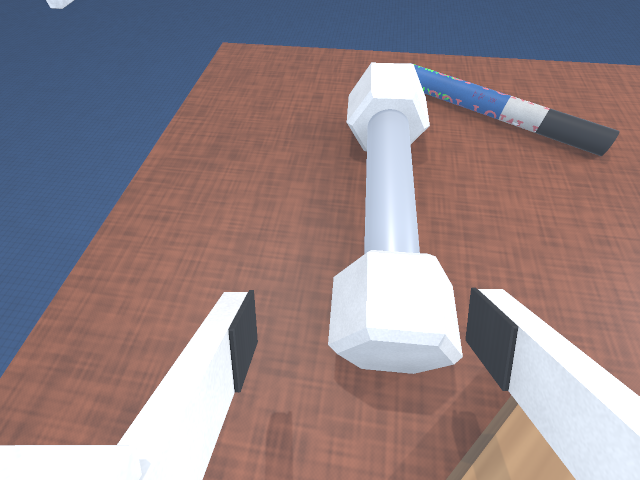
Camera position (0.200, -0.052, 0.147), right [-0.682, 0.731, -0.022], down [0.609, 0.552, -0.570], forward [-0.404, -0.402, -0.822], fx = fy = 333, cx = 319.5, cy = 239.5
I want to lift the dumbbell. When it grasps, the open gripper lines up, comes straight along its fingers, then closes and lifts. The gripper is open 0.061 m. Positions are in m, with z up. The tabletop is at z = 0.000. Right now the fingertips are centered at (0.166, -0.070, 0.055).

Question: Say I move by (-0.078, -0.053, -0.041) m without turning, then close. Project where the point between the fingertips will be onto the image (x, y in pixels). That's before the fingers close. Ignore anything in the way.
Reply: (370, 181)

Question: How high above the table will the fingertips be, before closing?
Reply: 0.014 m

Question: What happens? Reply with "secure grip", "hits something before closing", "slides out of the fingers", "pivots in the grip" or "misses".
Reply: secure grip
